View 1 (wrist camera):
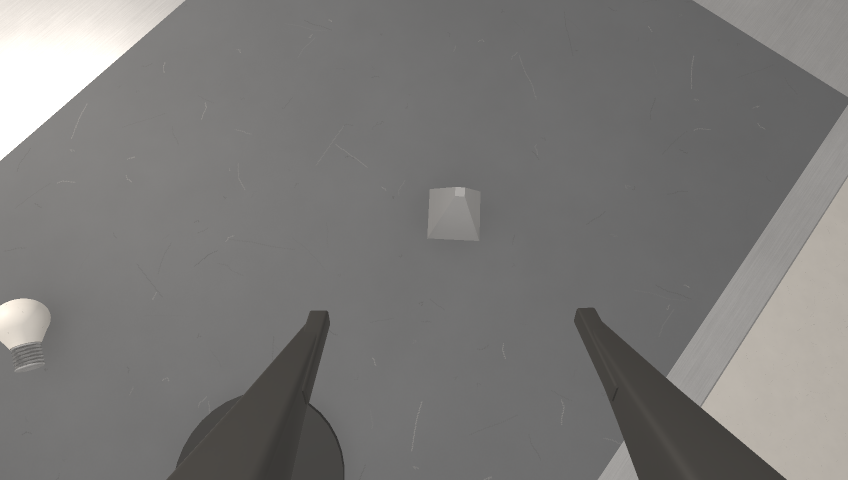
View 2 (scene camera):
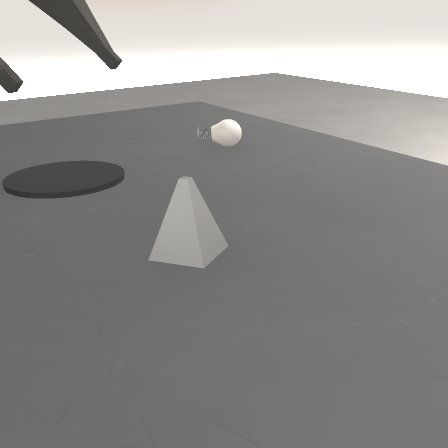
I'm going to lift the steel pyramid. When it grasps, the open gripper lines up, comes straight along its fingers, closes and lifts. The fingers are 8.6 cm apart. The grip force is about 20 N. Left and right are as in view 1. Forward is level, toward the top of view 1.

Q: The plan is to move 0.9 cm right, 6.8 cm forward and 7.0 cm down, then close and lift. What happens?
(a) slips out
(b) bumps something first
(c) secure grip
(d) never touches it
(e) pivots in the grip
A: c

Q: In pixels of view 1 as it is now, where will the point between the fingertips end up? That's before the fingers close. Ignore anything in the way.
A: (457, 196)

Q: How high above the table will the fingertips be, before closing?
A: 1.8 cm

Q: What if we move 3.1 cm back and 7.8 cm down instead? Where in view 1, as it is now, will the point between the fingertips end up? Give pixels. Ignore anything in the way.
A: (443, 383)

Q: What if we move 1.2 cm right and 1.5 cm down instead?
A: (479, 317)
